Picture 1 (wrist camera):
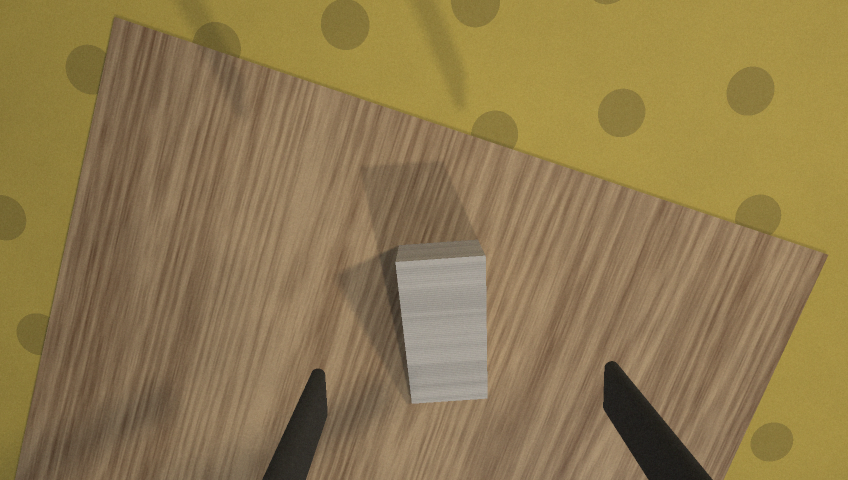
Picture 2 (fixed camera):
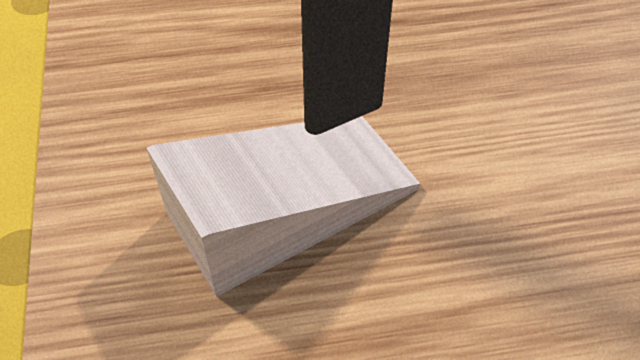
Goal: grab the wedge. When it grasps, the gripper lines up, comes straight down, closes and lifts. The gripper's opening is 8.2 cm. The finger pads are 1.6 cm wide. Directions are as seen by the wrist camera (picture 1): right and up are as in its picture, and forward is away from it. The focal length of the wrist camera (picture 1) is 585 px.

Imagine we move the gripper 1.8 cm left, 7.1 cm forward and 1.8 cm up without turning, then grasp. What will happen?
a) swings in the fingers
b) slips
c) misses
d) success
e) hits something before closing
d
